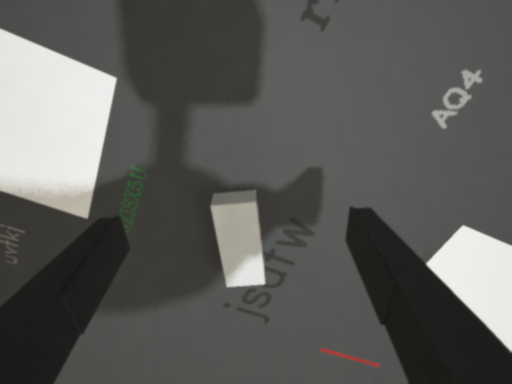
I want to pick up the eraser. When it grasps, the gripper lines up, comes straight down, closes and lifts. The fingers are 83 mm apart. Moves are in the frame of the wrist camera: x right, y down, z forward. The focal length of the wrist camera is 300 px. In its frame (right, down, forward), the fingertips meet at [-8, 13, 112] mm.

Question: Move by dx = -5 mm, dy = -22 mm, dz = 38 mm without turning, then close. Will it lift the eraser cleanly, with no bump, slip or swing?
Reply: No

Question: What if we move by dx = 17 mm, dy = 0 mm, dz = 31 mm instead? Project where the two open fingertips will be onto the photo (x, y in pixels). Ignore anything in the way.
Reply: [188, 223] and [362, 216]

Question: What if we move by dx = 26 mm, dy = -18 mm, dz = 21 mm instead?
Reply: [205, 186] and [392, 178]
